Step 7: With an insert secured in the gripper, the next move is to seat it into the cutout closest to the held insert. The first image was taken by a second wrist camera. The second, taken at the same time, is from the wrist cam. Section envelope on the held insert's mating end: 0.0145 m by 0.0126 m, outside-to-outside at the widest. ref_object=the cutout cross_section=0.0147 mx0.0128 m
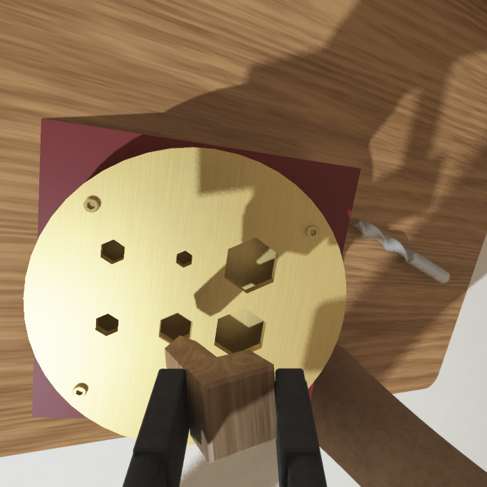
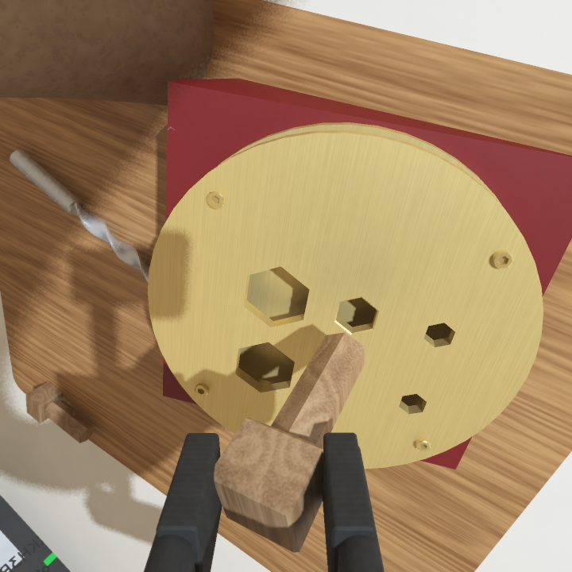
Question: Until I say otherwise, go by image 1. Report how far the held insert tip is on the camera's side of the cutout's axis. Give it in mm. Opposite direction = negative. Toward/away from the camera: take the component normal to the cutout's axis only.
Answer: 0

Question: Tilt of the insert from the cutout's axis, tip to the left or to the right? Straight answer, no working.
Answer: left

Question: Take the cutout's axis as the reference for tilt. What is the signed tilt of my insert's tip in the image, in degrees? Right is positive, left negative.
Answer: -16°

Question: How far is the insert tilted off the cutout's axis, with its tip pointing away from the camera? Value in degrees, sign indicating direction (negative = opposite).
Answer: 13

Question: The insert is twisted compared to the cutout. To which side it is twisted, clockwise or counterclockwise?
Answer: Counterclockwise

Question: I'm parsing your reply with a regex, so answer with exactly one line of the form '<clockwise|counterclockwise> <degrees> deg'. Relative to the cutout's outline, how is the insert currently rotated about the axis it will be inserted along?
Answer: counterclockwise 10 deg

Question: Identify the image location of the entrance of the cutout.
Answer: (175, 329)

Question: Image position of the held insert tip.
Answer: (181, 354)

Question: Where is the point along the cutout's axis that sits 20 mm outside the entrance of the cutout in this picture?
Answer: (175, 353)

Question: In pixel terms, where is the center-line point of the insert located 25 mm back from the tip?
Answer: (204, 375)

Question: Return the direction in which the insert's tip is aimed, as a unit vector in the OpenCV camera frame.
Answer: [-0.44, -0.02, 0.90]

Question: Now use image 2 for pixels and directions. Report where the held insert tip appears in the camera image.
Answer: (345, 349)

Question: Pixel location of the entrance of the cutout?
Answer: (356, 316)

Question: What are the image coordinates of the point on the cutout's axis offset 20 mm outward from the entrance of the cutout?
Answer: (352, 351)

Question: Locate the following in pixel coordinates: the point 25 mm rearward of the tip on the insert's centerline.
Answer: (310, 413)

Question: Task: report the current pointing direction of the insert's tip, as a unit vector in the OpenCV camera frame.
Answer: [0.46, -0.59, 0.66]

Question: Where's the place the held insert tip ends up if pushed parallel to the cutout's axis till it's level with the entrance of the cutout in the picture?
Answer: (349, 314)

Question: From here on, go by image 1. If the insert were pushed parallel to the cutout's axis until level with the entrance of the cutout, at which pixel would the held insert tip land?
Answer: (181, 329)
